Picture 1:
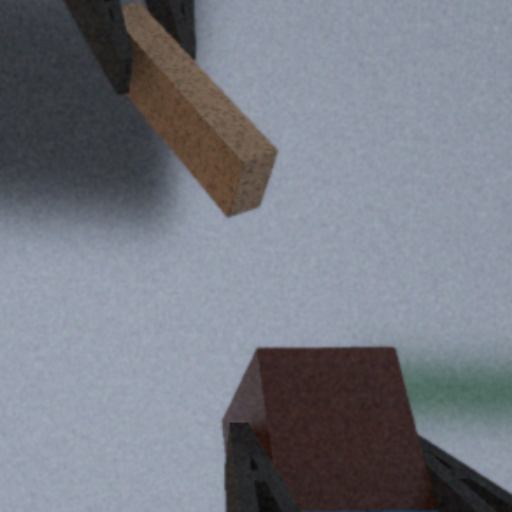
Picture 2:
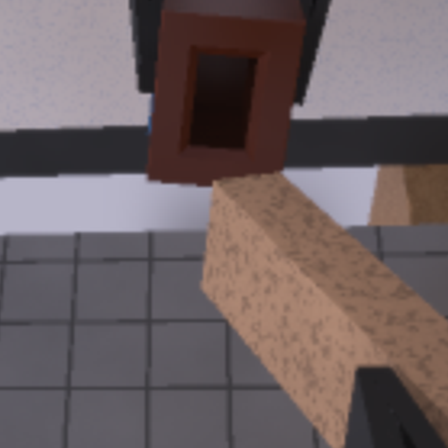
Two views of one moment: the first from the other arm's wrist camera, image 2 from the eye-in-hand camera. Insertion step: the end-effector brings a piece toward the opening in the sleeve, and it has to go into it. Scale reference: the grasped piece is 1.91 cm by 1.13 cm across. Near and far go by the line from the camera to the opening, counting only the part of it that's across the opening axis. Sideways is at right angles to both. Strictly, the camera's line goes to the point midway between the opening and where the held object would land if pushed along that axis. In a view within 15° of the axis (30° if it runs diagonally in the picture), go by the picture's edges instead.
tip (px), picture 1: (252, 186)
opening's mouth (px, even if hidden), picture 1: (298, 386)
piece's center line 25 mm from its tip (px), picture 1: (206, 134)
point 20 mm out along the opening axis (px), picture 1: (285, 314)
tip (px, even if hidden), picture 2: (238, 230)
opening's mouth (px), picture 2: (222, 105)
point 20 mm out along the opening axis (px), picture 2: (222, 135)
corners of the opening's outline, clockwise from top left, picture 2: (198, 55), (258, 60), (245, 153), (188, 148)
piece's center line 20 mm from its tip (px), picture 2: (298, 292)
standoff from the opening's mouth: 63.4 mm
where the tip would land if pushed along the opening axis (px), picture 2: (233, 112)
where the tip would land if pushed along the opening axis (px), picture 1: (286, 389)

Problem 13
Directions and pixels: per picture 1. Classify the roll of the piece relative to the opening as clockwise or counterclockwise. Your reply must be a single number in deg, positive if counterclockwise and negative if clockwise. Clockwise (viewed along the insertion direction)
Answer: 2

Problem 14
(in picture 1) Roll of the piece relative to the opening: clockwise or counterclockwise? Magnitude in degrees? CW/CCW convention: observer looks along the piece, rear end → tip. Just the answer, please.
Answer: counterclockwise, 2°

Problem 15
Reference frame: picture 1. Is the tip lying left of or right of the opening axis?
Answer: left

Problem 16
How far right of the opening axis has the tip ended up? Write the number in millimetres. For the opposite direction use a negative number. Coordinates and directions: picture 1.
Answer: -2.7

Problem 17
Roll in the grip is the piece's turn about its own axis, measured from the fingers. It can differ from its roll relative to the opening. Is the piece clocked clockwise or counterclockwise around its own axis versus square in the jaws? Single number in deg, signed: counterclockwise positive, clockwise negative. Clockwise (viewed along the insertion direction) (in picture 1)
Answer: -1

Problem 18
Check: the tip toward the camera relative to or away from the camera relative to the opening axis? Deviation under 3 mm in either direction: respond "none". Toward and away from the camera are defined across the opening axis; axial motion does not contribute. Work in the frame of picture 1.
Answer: none
